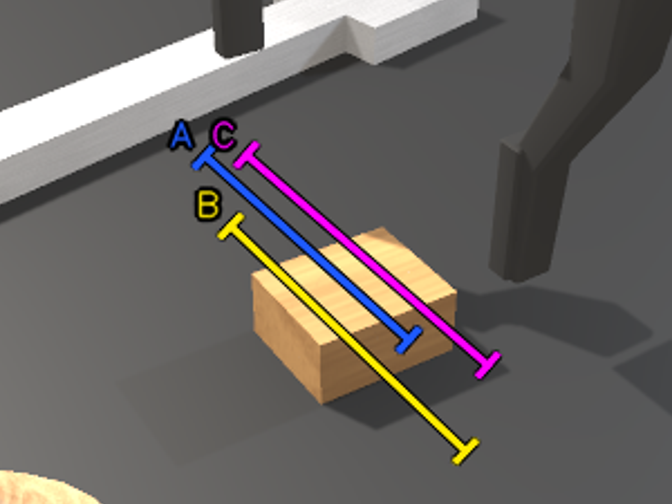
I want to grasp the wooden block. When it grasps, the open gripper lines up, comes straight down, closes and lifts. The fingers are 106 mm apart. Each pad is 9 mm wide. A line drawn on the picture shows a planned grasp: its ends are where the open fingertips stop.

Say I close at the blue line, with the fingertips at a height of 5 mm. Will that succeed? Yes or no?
No
